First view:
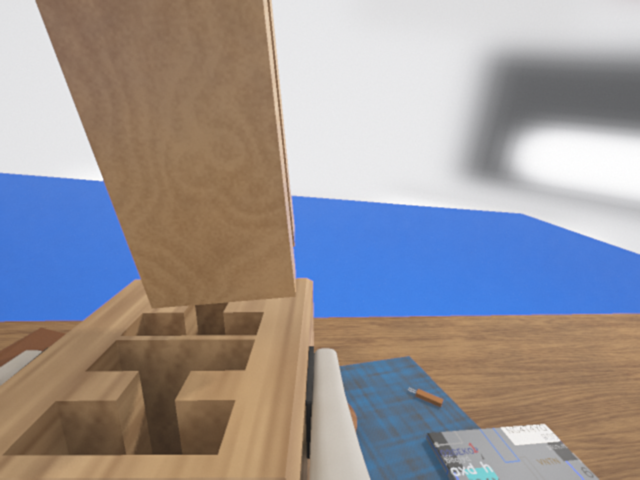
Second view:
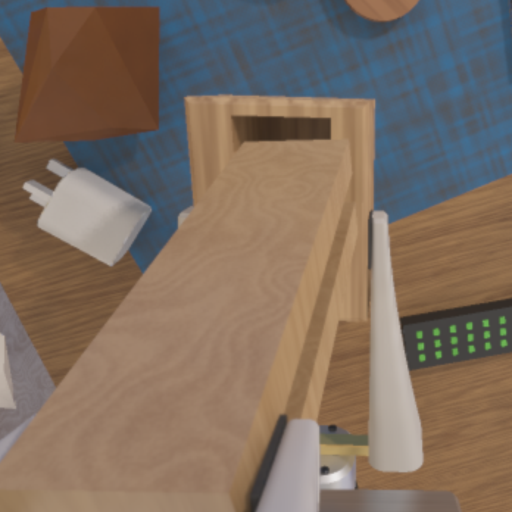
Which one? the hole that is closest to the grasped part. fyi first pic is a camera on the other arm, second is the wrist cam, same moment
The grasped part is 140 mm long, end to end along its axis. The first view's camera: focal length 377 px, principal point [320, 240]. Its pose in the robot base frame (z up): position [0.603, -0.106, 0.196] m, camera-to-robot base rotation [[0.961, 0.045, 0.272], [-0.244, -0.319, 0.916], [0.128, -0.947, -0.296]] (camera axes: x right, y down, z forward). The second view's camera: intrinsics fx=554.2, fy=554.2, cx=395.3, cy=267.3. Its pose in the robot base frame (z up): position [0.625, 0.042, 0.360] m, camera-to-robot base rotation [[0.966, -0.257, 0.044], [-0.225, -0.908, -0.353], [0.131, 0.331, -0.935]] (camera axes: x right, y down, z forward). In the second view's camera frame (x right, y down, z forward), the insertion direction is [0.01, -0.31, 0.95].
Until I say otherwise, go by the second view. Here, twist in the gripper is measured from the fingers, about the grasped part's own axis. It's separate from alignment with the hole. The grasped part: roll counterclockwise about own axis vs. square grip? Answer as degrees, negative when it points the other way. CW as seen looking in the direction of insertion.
4
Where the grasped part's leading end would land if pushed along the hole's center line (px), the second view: [310, 181]
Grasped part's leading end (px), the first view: [233, 261]
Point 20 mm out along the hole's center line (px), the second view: [271, 174]
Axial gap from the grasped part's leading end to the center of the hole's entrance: 17.2 mm
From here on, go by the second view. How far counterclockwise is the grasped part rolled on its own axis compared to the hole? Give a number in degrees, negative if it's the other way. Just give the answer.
4
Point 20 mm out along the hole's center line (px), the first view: [202, 247]
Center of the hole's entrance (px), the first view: [208, 305]
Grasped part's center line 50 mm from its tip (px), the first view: [196, 88]
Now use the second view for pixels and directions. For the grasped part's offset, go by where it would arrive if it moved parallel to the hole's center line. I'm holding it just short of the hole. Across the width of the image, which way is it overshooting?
To the right.
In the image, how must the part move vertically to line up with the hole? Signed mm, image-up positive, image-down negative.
+5.9 mm
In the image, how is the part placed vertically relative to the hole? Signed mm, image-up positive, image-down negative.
-5.9 mm
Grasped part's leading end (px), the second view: [303, 188]
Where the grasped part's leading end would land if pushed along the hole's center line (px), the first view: [237, 312]
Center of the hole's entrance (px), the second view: [282, 166]
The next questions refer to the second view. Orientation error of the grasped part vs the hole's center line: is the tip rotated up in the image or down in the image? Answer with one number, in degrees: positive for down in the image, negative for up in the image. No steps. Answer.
-16
